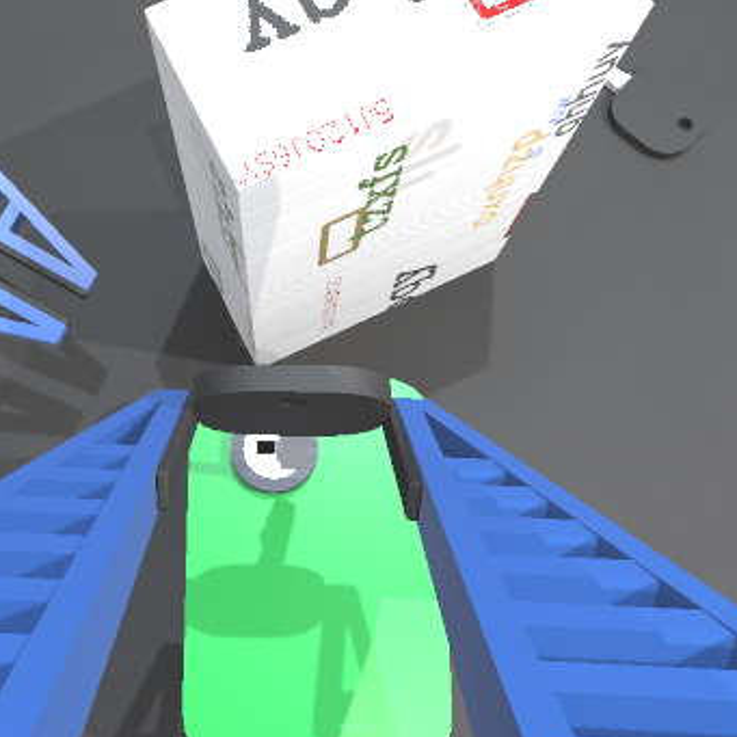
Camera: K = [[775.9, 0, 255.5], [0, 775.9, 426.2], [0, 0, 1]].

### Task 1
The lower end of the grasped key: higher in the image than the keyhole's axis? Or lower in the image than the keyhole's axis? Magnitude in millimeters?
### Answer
Lower, 5.3 mm
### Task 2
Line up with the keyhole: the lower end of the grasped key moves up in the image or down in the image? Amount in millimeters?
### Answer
Up, 5.3 mm
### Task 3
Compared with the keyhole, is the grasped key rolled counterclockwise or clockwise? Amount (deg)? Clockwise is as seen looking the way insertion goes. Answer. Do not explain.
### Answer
Clockwise, 1°
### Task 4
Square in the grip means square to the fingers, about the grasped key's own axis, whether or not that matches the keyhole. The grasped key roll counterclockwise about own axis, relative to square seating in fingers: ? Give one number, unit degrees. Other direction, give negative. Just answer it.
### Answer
2
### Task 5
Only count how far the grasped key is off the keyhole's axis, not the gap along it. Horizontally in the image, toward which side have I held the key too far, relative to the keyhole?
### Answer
The right.
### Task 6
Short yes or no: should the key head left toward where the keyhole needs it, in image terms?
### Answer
Yes
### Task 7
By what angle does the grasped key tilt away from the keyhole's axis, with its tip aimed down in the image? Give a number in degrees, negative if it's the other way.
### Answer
0
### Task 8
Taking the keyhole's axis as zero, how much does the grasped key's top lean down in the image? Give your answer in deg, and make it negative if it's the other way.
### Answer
0
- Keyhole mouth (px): (274, 447)
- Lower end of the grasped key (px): (288, 464)
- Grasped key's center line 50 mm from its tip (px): (291, 394)
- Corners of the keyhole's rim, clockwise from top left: (257, 441), (291, 441), (291, 454), (256, 454)
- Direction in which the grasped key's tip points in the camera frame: [0.03, 0.22, 0.98]
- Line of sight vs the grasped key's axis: 10°
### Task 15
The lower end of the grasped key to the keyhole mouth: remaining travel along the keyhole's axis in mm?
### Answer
Can't tell exactly from nearly end-on: about 0 to 15 mm. A look from the side would settle it.
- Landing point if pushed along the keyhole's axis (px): (288, 474)
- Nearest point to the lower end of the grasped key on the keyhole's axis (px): (273, 436)
